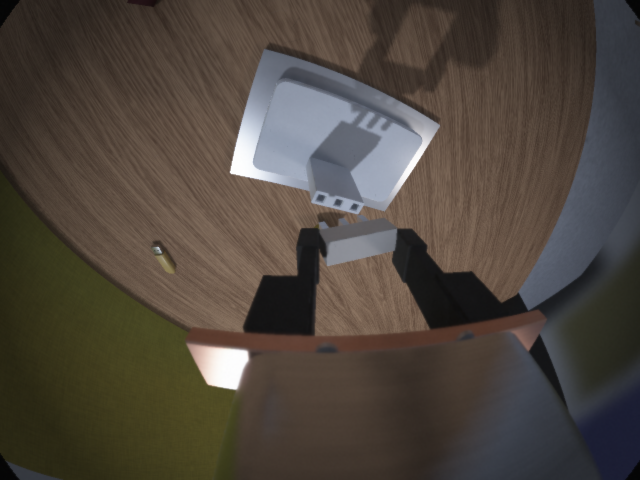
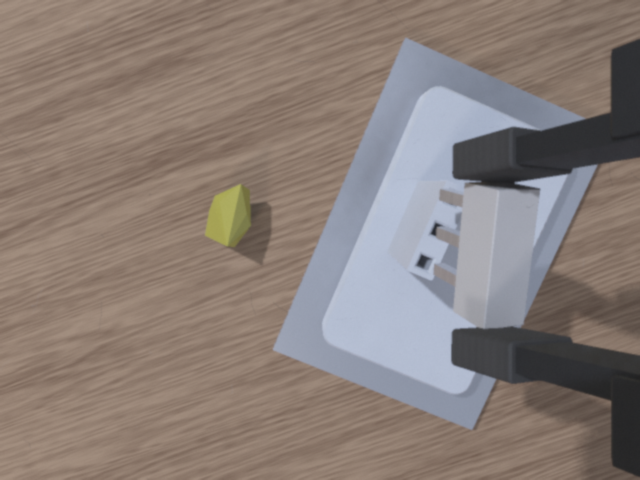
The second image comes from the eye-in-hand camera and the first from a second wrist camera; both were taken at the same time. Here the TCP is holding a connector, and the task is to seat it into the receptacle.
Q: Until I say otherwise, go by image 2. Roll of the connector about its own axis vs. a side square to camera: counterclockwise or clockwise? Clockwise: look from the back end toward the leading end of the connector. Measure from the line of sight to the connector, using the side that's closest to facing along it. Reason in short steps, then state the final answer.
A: Across its leading end, its midline runs from (438, 274) to (444, 188)
Square to the camera, that would run from (423, 272) to (459, 191)
So it's rolled about 22° counterclockwise
So: counterclockwise

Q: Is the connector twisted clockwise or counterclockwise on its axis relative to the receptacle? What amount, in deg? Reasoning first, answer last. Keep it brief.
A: Across its leading end, its midline runs from (438, 274) to (444, 188)
Matched to the receptacle, that would run from (423, 272) to (459, 191)
So it's rolled about 23° counterclockwise
So: counterclockwise, 23°

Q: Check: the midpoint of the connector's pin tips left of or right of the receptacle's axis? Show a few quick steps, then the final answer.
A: Leading end at (441, 232), receptacle at (439, 230)
Gap along the axis ≈ 14.0 mm
Pushed straight in, it lands at (430, 228)
Its miss has a component of 8.6 px left
Scale that way ≈ 2.91 px/mm
Offset = 8.6 / 2.91 = 3.0 mm
So: left

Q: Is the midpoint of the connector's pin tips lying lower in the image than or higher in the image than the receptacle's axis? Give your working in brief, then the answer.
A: Leading end at (441, 232), receptacle at (439, 230)
Gap along the axis ≈ 14.0 mm
Pushed straight in, it lands at (430, 228)
Its miss has a component of 2.6 px up in the image
Scale that way ≈ 2.91 px/mm
Offset = 2.6 / 2.91 = 0.9 mm
So: higher

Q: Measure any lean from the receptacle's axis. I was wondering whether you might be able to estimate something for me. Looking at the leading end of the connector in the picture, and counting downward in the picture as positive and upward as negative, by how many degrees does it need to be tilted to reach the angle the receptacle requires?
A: +8°

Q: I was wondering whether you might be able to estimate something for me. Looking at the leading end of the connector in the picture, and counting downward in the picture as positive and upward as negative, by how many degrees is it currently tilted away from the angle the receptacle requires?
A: -8°

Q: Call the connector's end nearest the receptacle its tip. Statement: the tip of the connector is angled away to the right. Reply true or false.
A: false

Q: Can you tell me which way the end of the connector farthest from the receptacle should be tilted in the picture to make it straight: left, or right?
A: Left
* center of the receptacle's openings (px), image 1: (338, 203)
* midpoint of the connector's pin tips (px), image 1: (341, 221)
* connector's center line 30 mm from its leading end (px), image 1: (361, 244)
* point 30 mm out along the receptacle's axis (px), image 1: (348, 236)
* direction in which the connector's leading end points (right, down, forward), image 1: [-0.26, -0.44, 0.86]
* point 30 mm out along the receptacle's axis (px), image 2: (466, 240)
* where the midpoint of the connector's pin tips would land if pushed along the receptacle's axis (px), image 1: (337, 206)
